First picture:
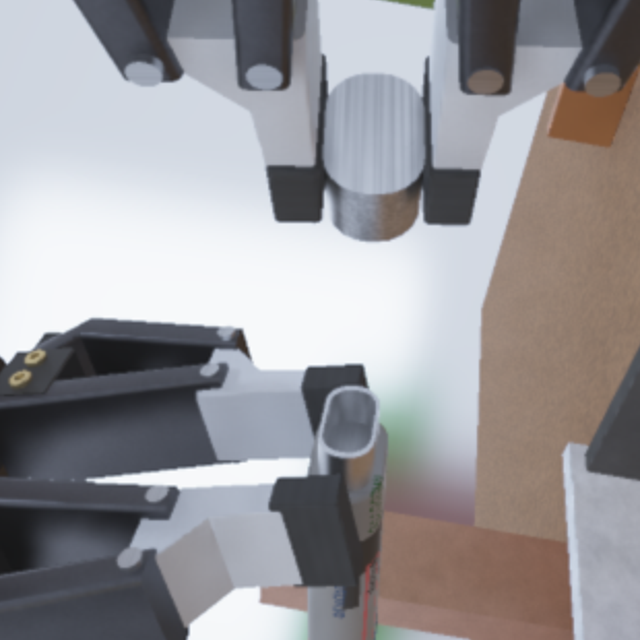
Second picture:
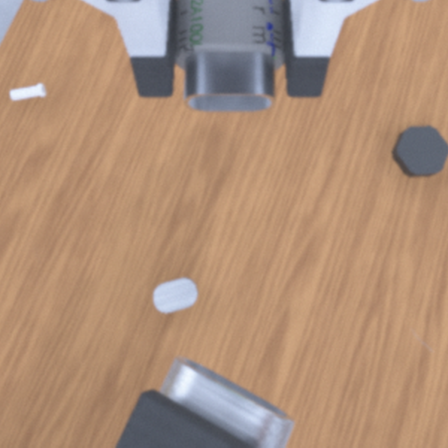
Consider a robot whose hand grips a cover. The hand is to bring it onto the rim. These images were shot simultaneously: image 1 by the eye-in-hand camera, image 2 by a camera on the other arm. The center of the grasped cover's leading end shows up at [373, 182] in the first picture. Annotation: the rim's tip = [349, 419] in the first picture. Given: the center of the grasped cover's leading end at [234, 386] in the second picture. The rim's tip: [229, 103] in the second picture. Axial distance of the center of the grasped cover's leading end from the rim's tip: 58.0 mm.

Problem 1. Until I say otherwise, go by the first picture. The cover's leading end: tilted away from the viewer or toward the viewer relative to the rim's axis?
Away
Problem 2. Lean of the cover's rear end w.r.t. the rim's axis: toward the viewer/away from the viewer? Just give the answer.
Toward
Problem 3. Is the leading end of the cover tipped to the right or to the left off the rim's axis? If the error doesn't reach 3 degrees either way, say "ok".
ok
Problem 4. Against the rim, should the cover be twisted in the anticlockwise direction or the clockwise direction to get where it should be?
clockwise
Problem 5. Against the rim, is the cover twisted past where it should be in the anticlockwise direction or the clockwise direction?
anticlockwise
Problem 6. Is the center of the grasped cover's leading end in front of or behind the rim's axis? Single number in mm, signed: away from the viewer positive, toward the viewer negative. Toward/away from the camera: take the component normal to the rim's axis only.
0.6
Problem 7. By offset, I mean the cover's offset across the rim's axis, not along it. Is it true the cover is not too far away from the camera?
No
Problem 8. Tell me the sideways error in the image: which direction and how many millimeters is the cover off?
Right, 2.9 mm
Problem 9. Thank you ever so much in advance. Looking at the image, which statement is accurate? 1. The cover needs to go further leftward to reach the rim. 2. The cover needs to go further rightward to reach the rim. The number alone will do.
1
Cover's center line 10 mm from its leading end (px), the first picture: [374, 148]
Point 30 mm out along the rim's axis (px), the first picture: [353, 308]
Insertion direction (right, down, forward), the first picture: [-0.05, 0.86, 0.50]
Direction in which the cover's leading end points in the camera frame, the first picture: [-0.04, 0.56, 0.83]
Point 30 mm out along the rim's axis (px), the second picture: [229, 238]
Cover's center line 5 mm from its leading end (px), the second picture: [223, 413]
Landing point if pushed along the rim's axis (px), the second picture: [233, 107]
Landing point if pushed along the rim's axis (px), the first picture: [363, 418]
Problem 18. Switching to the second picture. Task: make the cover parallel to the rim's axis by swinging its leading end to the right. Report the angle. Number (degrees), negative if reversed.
-26
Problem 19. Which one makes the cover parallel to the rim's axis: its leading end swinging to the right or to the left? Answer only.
Left
